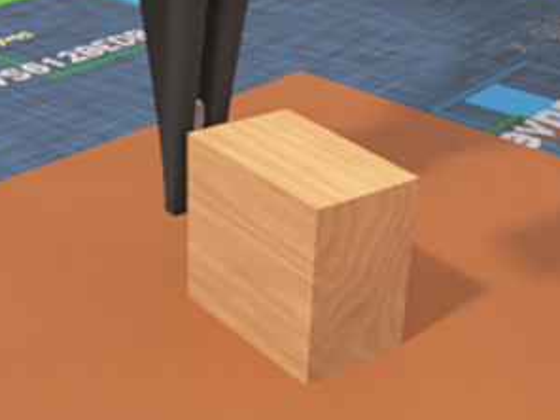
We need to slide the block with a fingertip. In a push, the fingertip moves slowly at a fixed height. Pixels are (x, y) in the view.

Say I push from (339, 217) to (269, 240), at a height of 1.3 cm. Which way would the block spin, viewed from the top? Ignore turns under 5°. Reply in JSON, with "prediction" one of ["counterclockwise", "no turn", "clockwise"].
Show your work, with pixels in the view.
In the view, it goes mostly left.
The center of mass is at (295, 240). Projected to the push's height, it's at (294, 276).
The push's line passes above the center of mass.
Pushing left, above the center of mass, turns it counterclockwise.
Answer: {"prediction": "counterclockwise"}
